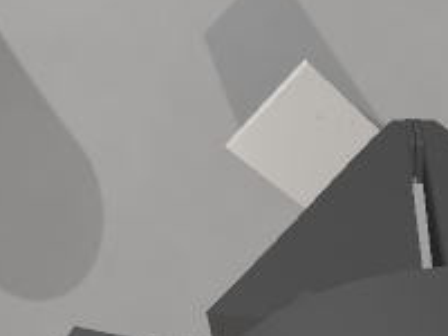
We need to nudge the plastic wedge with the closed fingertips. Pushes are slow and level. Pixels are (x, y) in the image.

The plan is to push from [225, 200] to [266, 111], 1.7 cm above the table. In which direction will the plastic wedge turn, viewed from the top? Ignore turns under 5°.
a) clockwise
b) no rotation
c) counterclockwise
a
